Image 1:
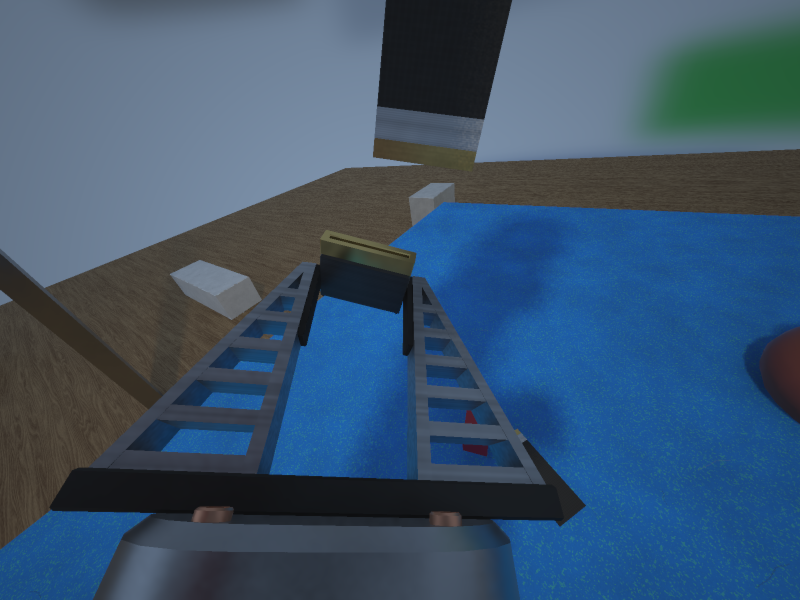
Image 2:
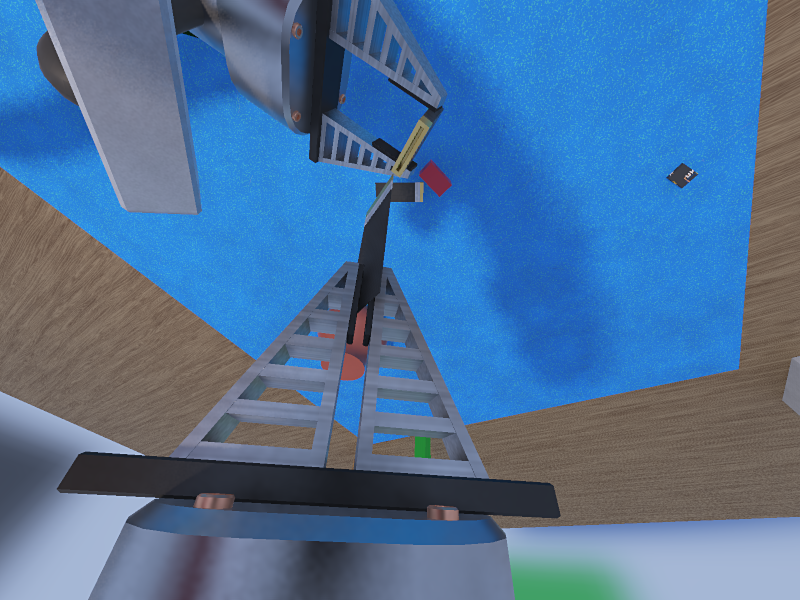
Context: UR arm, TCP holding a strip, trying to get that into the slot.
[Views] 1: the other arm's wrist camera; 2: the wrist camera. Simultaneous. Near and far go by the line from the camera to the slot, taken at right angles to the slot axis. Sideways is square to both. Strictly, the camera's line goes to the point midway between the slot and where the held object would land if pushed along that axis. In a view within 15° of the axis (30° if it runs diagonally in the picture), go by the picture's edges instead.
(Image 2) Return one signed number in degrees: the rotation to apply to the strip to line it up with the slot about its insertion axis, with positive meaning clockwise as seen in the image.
-5
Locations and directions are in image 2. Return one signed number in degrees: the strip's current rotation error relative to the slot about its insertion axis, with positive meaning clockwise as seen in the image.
5
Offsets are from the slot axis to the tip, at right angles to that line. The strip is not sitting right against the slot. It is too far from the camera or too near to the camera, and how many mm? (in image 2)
Too far from the camera, by 8.8 mm.
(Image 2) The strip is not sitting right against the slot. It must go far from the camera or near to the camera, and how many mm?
Near to the camera, by 8.8 mm.
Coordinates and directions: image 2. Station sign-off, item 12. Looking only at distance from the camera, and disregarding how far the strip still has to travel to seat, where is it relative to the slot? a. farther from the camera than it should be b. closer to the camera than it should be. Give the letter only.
a
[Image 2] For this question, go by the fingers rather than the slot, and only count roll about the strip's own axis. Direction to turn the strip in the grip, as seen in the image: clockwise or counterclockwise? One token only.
counterclockwise
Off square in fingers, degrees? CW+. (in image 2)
+22°
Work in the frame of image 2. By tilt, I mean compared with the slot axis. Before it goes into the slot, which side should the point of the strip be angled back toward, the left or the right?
It should be angled back toward the right.
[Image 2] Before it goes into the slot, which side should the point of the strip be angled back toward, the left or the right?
It should be angled back toward the right.
